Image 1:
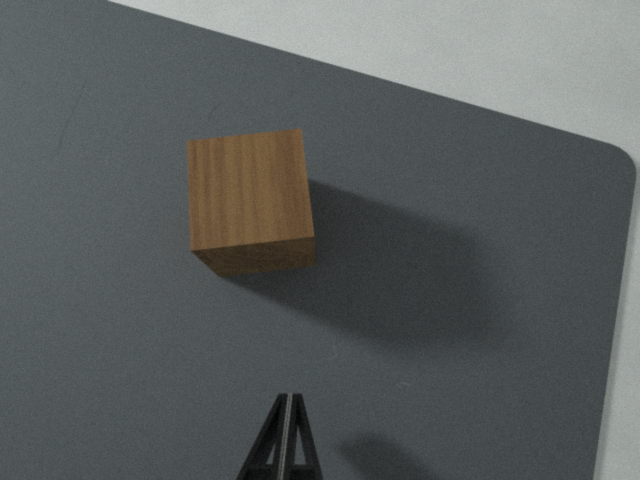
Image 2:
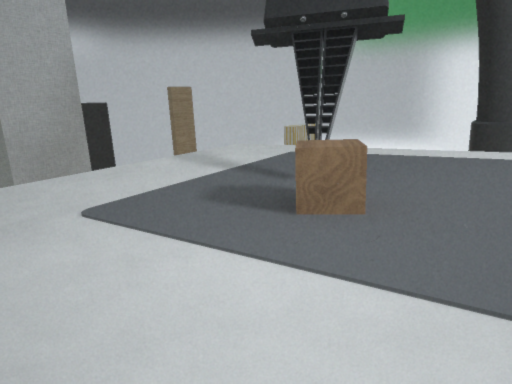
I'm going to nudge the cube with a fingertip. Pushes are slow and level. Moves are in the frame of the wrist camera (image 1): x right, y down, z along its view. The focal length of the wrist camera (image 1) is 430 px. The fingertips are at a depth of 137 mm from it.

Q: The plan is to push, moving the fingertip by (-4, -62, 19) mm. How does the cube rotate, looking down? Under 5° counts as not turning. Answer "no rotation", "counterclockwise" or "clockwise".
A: counterclockwise
